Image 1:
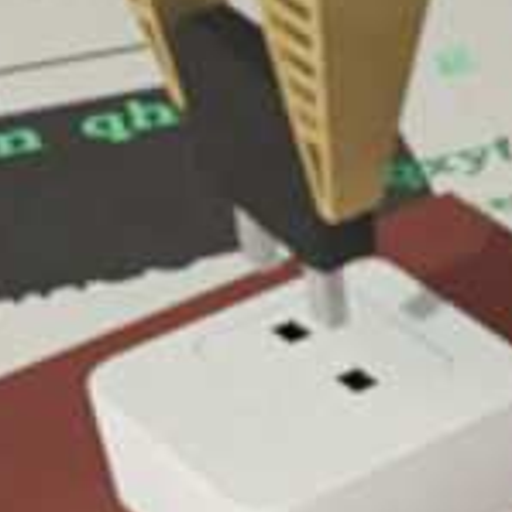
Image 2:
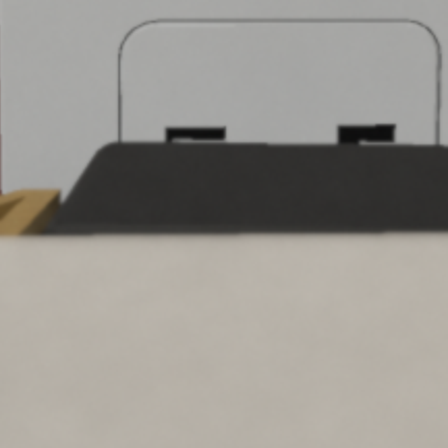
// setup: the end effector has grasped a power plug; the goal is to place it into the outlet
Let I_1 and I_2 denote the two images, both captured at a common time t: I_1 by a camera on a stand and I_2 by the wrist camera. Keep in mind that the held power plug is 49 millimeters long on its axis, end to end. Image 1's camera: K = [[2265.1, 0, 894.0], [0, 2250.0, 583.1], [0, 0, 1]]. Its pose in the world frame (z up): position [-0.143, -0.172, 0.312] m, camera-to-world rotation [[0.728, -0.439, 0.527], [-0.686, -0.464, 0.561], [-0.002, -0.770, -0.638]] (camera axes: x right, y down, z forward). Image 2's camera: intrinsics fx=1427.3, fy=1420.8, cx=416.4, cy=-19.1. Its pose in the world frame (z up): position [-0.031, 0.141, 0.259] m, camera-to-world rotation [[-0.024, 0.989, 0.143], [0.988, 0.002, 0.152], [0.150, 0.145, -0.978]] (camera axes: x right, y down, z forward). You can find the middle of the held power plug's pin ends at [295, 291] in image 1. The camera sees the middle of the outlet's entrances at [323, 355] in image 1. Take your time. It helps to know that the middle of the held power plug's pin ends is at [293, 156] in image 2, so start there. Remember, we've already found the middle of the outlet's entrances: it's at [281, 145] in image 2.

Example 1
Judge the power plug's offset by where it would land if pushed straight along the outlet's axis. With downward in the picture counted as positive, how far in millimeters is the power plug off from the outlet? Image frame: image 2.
-3 mm
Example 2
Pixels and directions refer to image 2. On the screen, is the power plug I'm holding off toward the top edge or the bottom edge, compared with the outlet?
top
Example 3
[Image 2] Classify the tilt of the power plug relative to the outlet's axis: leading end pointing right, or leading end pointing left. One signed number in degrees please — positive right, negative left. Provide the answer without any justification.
6.1
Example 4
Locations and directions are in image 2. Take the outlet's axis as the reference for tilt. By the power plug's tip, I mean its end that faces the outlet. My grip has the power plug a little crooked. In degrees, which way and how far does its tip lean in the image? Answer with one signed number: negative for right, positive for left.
-6.1°
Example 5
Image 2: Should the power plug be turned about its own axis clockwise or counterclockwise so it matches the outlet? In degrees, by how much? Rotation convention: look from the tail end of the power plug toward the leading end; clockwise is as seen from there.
0.0 degrees
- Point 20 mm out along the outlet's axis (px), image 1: [305, 262]
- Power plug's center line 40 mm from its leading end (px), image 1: [269, 98]
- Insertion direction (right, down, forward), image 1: [0.00, 0.77, 0.64]
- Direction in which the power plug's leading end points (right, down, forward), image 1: [-0.07, 0.72, 0.69]
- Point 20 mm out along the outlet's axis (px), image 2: [291, 190]
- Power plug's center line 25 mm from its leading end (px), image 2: [283, 222]
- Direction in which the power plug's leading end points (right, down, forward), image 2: [-0.04, -0.15, 0.99]
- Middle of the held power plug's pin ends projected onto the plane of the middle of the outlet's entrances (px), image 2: [286, 125]
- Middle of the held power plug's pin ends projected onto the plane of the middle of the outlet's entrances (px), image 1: [309, 360]
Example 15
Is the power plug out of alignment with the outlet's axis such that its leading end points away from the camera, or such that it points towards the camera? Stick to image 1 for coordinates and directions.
Away
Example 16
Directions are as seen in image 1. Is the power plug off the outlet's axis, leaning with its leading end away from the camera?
Yes
